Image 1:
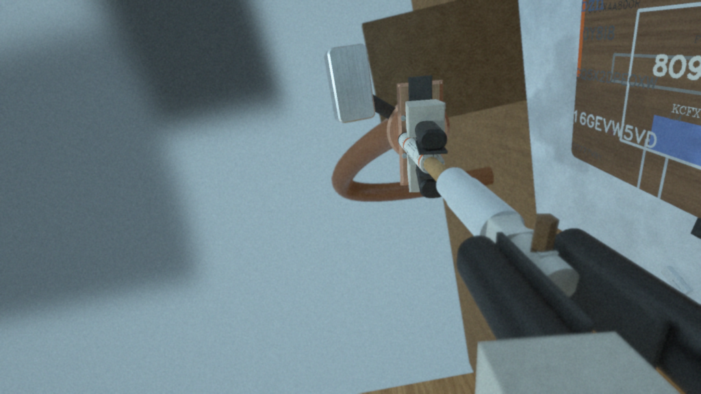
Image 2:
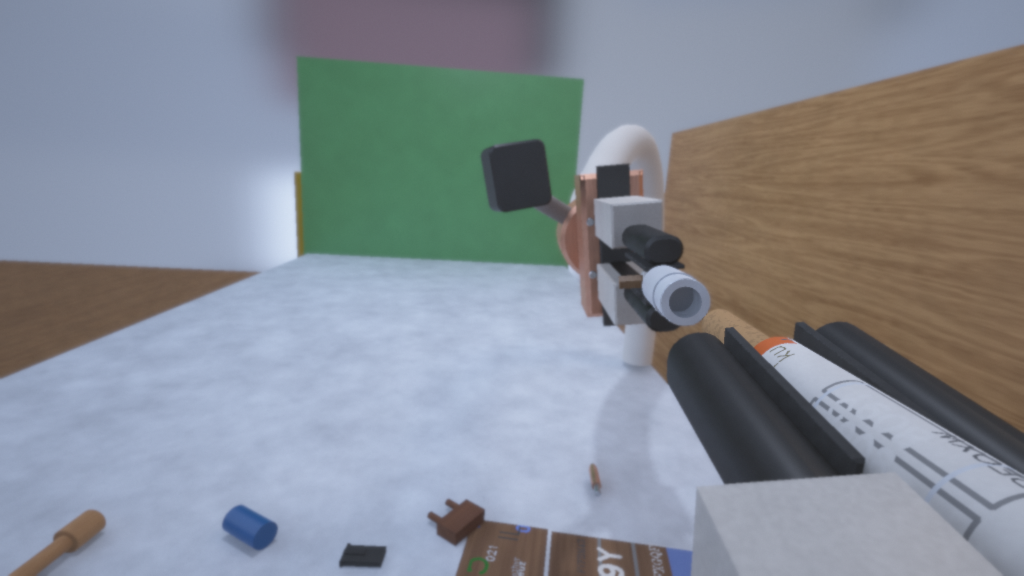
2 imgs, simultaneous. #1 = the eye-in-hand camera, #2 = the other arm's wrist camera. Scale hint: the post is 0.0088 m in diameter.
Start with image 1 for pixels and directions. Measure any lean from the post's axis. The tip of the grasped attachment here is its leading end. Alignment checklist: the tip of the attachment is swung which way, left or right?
left
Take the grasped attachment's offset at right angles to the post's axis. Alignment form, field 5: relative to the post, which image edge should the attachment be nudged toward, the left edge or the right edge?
Right edge
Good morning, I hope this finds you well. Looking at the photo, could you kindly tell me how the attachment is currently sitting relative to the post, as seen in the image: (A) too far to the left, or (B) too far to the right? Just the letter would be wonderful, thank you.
A
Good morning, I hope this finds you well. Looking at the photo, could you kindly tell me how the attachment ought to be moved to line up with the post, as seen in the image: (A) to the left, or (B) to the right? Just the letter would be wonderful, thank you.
B
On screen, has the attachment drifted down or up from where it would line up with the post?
Up
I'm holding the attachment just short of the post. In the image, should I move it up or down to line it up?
down
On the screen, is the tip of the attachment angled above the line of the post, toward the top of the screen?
Yes
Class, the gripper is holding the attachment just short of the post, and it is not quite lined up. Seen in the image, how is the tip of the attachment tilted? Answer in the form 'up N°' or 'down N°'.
up 7°
